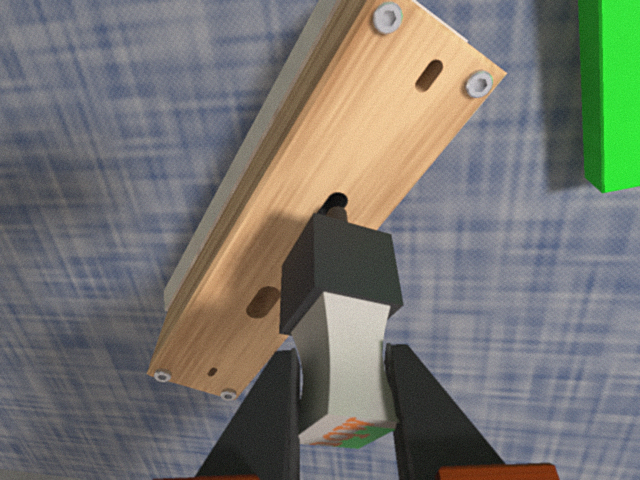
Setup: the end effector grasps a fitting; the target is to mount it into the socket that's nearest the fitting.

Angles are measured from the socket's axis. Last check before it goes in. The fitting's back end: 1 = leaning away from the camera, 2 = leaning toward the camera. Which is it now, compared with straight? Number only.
1
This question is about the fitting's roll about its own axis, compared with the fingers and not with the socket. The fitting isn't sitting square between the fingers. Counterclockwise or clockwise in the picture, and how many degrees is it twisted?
Clockwise, 27.3°
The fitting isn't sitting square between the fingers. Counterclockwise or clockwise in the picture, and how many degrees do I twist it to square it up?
Counterclockwise, 27.3°
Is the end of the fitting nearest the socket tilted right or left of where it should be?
right
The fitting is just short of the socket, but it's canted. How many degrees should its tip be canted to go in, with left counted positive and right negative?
+2.6°
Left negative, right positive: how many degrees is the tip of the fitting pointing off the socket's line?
2.6°
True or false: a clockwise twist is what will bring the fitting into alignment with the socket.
True
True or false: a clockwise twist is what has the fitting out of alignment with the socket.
False
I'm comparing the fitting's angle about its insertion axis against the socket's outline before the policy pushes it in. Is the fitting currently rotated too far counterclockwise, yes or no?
Yes.
